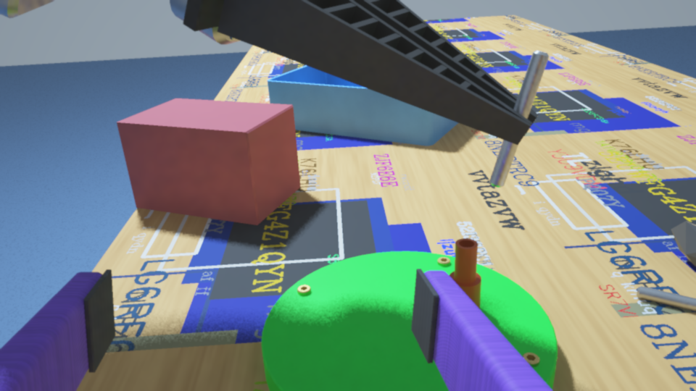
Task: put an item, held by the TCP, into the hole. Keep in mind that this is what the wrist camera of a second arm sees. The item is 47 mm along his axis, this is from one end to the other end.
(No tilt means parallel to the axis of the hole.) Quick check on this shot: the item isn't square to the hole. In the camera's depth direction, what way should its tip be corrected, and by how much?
Away from the camera, 8°
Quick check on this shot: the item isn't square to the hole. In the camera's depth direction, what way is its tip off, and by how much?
Toward the camera, 8°
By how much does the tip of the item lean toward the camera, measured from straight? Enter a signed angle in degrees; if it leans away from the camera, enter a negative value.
8°
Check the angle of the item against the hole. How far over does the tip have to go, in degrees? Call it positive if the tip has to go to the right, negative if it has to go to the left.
+15°
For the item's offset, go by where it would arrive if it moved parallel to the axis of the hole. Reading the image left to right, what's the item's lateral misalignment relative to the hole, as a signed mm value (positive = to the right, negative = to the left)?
+9 mm
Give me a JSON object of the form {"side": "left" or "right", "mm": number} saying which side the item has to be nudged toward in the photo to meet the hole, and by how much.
{"side": "left", "mm": 9}
